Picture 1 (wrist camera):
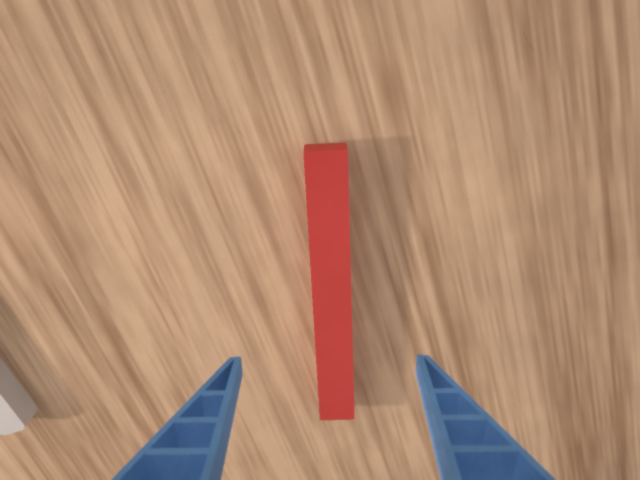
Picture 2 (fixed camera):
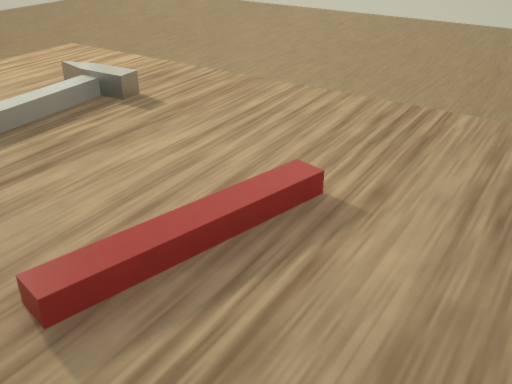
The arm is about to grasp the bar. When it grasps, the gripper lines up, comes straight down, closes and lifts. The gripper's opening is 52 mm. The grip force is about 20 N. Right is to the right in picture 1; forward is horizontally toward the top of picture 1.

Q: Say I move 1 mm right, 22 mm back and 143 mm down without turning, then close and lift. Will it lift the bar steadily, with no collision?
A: Yes.
